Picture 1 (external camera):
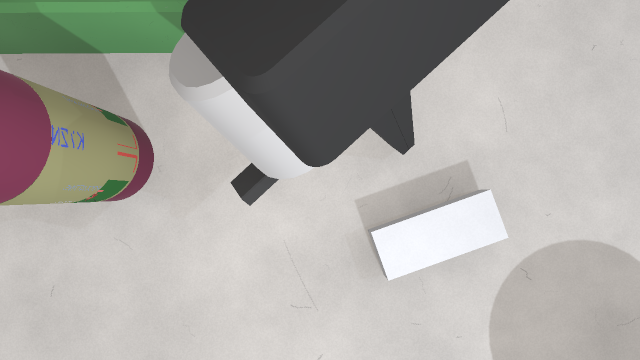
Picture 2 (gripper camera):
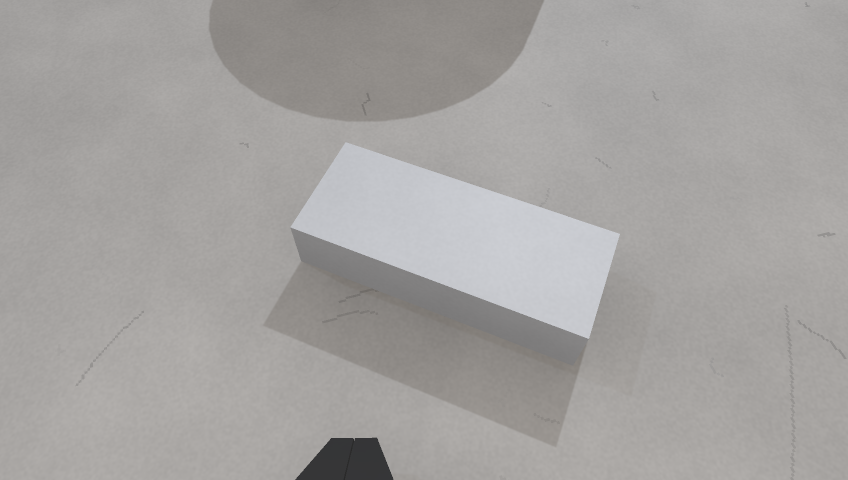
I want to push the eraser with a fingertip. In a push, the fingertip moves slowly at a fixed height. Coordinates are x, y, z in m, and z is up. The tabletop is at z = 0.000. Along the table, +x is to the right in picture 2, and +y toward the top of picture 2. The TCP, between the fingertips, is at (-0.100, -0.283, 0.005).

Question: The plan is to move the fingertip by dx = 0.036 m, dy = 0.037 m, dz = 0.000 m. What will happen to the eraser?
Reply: It slides, and turns counterclockwise by about 30° (seen from above).

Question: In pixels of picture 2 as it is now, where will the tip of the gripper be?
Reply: (554, 264)

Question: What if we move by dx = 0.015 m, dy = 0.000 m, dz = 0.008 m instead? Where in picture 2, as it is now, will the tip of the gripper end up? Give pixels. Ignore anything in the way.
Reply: (451, 451)
